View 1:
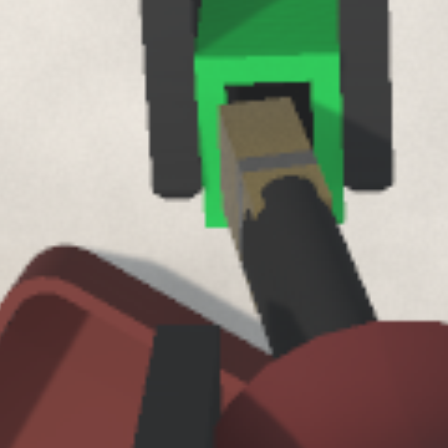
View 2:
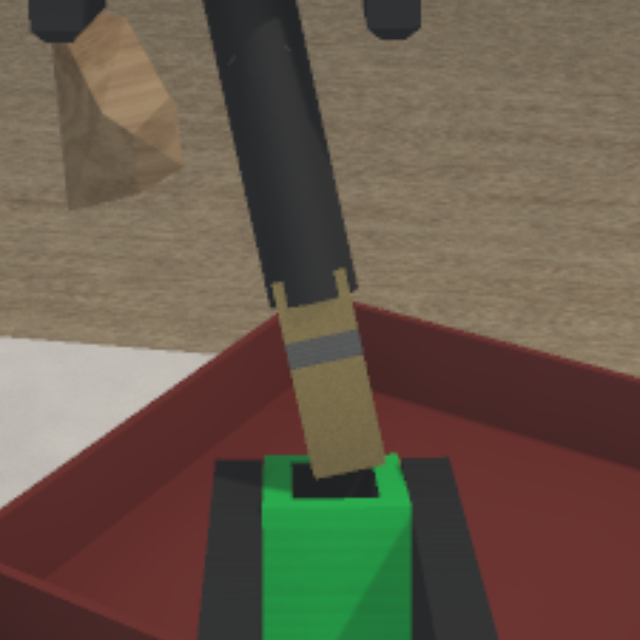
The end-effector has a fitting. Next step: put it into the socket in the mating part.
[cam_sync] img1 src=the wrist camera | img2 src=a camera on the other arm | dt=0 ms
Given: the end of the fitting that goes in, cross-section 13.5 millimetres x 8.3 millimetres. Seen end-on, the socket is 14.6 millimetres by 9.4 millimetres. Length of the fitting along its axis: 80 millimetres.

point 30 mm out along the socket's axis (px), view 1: [266, 268]
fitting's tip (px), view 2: [349, 461]
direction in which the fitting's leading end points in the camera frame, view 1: [-0.20, -0.48, 0.85]
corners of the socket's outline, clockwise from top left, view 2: [292, 462], [370, 462], [377, 497], [293, 498]

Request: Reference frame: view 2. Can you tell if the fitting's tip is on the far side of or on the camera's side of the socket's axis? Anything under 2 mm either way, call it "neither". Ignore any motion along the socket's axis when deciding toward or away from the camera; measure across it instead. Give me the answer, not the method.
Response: neither

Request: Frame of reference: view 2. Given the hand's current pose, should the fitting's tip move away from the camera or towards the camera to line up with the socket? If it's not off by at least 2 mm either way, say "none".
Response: none
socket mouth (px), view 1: [270, 142]

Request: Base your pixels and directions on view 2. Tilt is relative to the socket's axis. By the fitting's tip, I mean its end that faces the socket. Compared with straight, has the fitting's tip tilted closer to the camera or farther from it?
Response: Closer to the camera.
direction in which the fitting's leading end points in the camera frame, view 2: [0.21, 0.97, 0.07]

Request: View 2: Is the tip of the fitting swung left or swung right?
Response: It's swung right.

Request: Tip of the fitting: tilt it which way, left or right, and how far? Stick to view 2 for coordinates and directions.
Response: 12° to the left
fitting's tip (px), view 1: [254, 150]
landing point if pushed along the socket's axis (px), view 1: [254, 141]

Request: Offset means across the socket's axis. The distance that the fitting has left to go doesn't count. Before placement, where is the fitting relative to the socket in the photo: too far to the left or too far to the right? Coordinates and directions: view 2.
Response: It's too far to the right.

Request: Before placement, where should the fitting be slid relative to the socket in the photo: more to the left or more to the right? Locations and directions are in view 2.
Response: It should be slid more to the left.
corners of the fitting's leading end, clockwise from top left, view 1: [218, 105], [287, 97], [289, 193], [222, 201]
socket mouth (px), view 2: [333, 479]
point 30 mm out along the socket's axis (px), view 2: [332, 224]
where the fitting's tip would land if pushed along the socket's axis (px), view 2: [349, 479]

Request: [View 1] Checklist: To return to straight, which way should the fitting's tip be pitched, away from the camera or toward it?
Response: The tip should be pitched 4° away from the camera.

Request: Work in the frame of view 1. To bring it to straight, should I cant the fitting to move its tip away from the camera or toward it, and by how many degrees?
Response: Tip away from the camera, 4°
